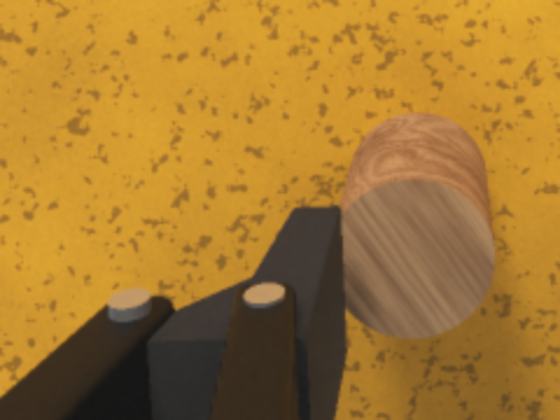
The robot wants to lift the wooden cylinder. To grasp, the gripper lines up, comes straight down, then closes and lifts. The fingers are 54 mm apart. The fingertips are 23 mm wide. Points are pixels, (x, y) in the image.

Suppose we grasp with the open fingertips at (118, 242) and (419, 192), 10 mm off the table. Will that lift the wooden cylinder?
No
